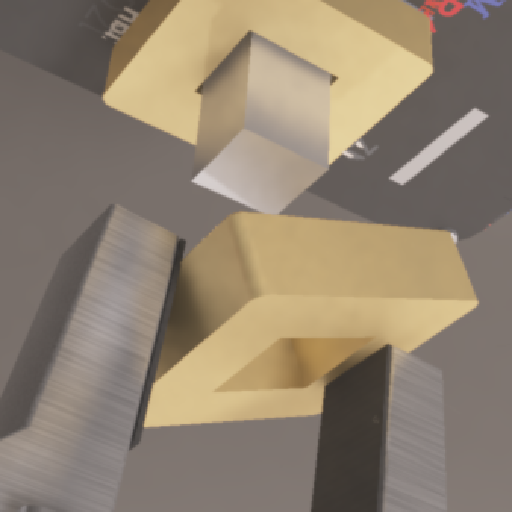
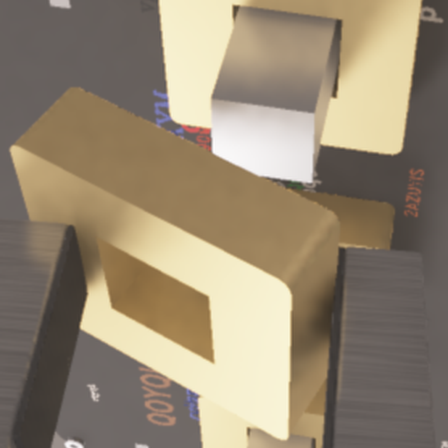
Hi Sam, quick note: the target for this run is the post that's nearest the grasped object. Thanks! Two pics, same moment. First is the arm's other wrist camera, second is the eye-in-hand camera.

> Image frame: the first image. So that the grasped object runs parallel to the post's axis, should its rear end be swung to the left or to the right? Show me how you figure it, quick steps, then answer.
Leading end at (271, 291)
10 mm back along its center line: (293, 364)
If it were straight, that would be at (267, 361)
The difference has a component of 27.0 px to the right
At about 8.44 px/mm, that's 27.0 / 8.44 = 3.2 mm
Its rear end leans asin(3.2 / 10) = 19° that way, so its leading end points to the left
Final answer: Left

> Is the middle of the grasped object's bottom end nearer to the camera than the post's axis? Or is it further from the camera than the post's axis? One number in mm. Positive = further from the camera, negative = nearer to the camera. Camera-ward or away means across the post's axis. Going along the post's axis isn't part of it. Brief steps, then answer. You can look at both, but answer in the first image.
The first image: leading end at (271, 291), post at (259, 175)
The second image: leading end at (207, 239), post at (262, 142)
Let g be the gap along the axis, d the offset away from the first image's camera, and s the offset to the right in the first image
s ≈ 2.4 mm
In the first image it looks 14.2 mm out along the axis: 0.77 g + 0.64 d - 0.01 s = 14.2
In the second image it looks 12.6 mm out along the axis: 0.75 g - 0.5 d + 0.43 s = 12.6
Solving: g = 16.8 mm, d = 2.0 mm
Final answer: 2.0

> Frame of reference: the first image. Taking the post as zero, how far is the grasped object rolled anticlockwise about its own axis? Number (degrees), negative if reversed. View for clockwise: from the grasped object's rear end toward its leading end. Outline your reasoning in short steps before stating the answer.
Across its leading end, its midline runs from (151, 287) to (371, 294)
Matched to the post, that would run from (150, 288) to (372, 293)
So it's rolled about 1° clockwise
Final answer: -1

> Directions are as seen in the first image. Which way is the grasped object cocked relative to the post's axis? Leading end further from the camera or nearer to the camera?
Nearer
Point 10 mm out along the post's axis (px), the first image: (255, 236)
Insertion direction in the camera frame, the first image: [-0.02, -0.80, 0.59]
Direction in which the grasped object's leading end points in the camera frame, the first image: [-0.31, -0.86, 0.40]
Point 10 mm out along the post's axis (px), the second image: (246, 202)
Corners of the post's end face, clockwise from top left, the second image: (210, 98), (314, 113), (311, 182), (214, 168)
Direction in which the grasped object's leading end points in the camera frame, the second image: [0.49, -0.67, 0.56]
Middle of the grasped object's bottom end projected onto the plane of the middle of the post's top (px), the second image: (237, 135)
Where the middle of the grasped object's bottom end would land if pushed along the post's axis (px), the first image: (277, 186)
